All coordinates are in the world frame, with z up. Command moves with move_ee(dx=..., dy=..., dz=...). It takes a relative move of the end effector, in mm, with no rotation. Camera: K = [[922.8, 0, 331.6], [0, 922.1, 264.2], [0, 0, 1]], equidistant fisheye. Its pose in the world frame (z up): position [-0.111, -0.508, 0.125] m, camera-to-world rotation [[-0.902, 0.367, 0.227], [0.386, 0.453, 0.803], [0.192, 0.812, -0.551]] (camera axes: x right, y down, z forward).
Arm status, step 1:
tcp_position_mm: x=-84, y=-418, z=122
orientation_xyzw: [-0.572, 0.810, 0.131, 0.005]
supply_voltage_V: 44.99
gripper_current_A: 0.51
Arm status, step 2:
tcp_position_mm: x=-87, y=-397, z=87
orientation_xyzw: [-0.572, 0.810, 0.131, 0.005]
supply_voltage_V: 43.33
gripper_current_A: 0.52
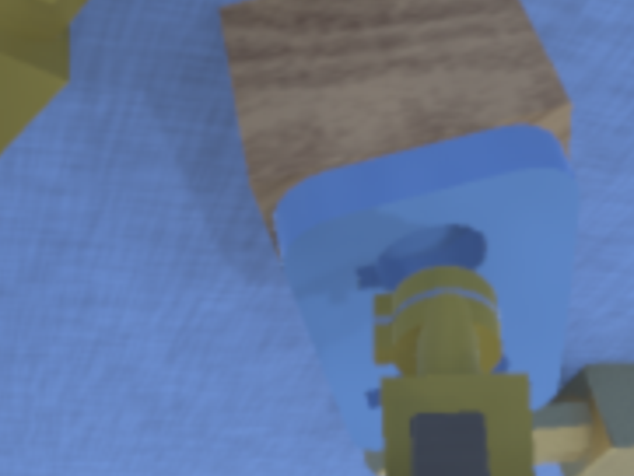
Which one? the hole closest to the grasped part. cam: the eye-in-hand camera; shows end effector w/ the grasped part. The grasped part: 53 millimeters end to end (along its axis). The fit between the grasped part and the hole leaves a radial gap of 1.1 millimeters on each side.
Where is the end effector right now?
x=-87, y=-397, z=87
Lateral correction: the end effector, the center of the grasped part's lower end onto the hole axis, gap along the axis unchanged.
move_ee(dx=0, dy=1, dz=0)
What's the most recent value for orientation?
[-0.572, 0.810, 0.131, 0.005]
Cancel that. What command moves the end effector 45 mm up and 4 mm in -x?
move_ee(dx=-4, dy=0, dz=45)
